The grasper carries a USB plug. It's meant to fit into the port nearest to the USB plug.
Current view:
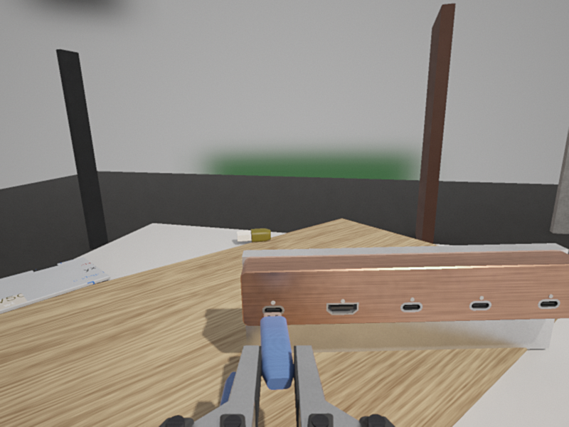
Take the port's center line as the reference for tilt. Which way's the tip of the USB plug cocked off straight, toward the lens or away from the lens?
Away
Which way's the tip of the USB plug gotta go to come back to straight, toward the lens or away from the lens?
Toward
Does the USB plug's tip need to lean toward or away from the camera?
It needs to lean toward the camera.
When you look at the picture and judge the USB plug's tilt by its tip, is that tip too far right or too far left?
The tip is too far left.
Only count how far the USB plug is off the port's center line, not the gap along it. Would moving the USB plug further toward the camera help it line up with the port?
No
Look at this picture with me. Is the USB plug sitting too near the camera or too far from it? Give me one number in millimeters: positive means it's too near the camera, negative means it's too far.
+4.4 mm
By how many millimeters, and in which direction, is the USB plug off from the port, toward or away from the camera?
4.4 mm toward the camera
